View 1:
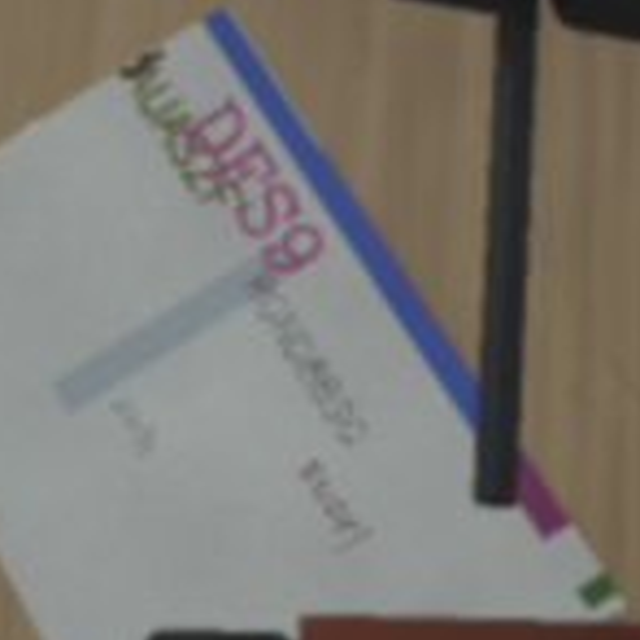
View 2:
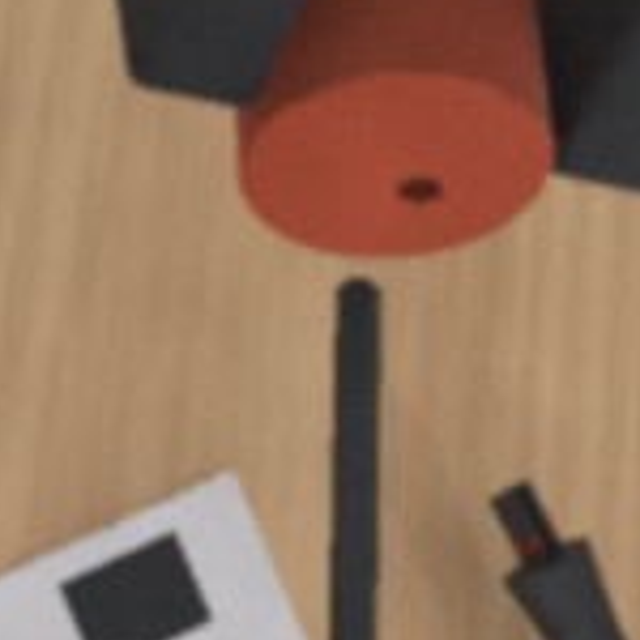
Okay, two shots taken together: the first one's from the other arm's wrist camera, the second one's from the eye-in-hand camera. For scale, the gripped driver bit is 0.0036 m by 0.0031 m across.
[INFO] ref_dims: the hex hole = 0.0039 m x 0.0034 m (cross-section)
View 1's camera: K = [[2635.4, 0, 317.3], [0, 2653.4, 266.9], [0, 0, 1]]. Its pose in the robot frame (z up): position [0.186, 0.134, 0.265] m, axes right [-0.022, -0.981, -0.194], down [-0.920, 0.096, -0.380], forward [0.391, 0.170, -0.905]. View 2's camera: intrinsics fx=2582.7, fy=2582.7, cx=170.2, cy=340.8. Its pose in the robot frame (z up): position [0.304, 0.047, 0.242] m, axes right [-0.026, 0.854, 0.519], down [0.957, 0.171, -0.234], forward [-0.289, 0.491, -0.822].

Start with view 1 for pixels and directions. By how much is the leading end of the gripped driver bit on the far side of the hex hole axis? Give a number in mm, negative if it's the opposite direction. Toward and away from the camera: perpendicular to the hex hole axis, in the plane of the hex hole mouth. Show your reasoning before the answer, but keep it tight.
View 1: tip at (495, 505), hex hole at (432, 617)
View 2: tip at (358, 286), hex hole at (418, 191)
Let g be the gap along the axis, d the offset away from view 1's camera, and s the offset to the right in view 1
s ≈ 4.2 mm
In view 1 it looks 7.9 mm out along the axis: 1.0 g = 7.9
In view 2 it looks -5.2 mm across the axis (right is positive): -0.51 d - 0.86 s = -5.2
Solving: g = 7.9 mm, d = 3.1 mm
Answer: +3.1

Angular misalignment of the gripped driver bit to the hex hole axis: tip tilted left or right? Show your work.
Tip at (495, 505)
30 mm back along its center line: (514, 95)
If it were straight, that would be at (502, 84)
The difference has a component of 12.1 px right
At about 13.82 px/mm, that's 12.1 / 13.82 = 0.9 mm
Its tail end leans asin(0.9 / 30) = 2° that way, so its tip points left
Answer: left

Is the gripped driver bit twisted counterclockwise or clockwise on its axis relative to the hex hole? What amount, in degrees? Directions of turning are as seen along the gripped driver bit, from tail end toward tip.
Can't tell exactly from this view: probably between 3° clockwise and 27° counterclockwise. A closer look or another angle would help.

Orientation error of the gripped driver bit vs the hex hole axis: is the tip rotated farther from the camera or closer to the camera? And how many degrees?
closer, 6°
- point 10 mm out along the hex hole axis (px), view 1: (435, 471)
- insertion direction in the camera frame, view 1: [-0.03, 0.99, -0.13]
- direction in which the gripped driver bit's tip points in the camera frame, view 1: [-0.06, 0.97, -0.23]
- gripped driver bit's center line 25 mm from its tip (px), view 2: (353, 592)
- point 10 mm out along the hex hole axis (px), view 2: (428, 300)
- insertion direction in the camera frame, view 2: [-0.02, -0.85, 0.53]
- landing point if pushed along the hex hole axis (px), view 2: (352, 201)
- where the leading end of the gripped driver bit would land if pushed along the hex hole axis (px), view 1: (493, 618)

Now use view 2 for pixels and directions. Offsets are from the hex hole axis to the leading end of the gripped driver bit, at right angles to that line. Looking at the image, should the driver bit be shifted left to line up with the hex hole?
No

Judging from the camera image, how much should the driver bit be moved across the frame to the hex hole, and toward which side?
5.2 mm toward the right
